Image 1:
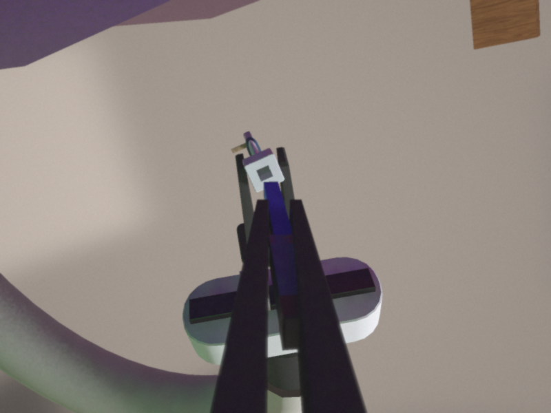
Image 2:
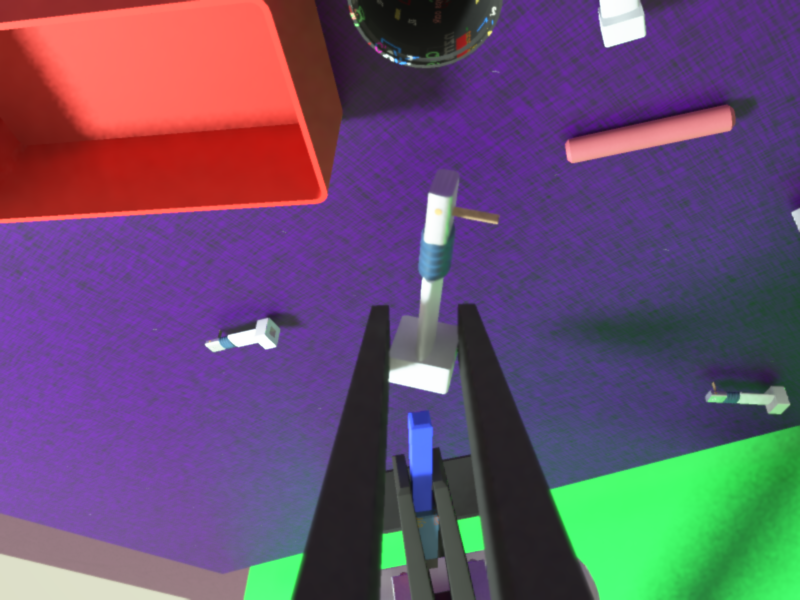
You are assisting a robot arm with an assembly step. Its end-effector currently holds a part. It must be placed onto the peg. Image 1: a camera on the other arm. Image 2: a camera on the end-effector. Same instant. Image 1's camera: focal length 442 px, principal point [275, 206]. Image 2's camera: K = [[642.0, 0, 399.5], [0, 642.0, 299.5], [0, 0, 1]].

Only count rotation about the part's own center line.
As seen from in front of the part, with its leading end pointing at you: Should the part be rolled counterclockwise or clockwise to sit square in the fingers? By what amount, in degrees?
clockwise, 14°
